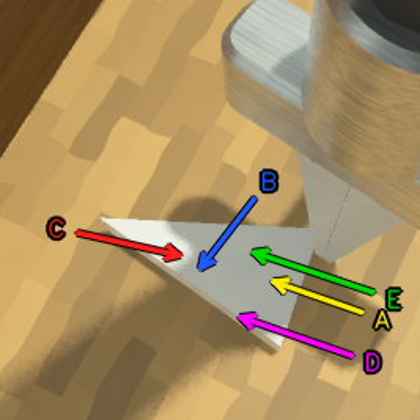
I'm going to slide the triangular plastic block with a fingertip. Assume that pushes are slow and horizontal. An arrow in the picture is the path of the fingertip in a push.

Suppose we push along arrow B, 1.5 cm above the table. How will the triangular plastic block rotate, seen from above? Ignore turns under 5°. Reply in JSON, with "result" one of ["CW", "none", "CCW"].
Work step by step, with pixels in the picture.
The push goes from (254, 198) to (200, 267).
In the picture, it goes mostly down.
The center of mass is at (233, 268).
The push's line passes left of the center of mass.
Pushing down, left of the center of mass, turns it counterclockwise.
Answer: {"result": "CCW"}
